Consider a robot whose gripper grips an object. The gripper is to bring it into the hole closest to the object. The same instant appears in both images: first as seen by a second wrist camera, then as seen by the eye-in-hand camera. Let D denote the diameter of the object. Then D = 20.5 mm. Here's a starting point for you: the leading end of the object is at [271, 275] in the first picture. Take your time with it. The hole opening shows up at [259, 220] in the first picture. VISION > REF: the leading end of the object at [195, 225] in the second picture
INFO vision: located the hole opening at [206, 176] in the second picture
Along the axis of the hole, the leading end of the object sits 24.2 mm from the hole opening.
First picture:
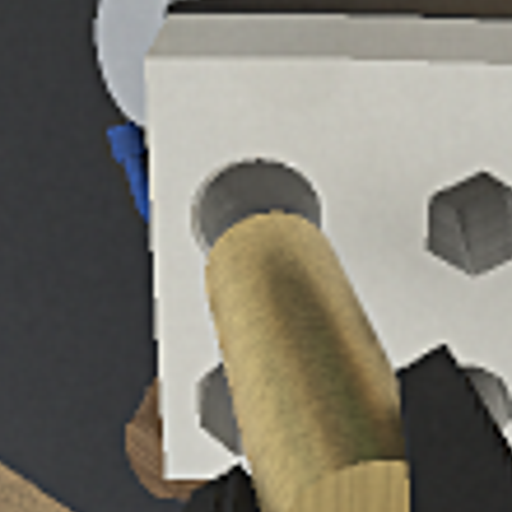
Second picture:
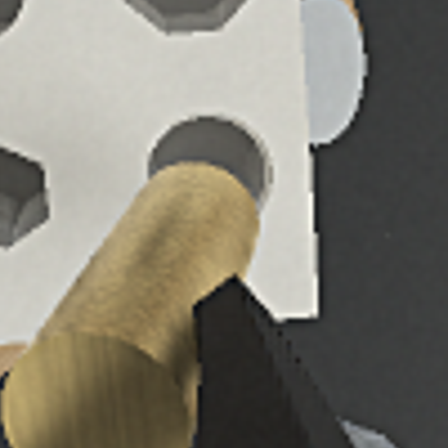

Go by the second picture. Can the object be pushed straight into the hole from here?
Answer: No. Swing the object's back end 11.3° right, pivoting on its leading end. Shift the object 3 mm right and 2 mm up in the image. Then guide it straight in.
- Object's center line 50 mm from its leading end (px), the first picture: [340, 461]
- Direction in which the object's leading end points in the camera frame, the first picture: [-0.20, -0.47, 0.86]
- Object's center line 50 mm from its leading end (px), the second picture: [125, 360]
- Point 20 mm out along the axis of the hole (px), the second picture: [212, 207]
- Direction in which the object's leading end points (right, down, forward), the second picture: [0.21, -0.36, 0.91]
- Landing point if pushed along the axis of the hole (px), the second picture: [190, 185]
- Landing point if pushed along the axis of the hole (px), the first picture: [277, 212]
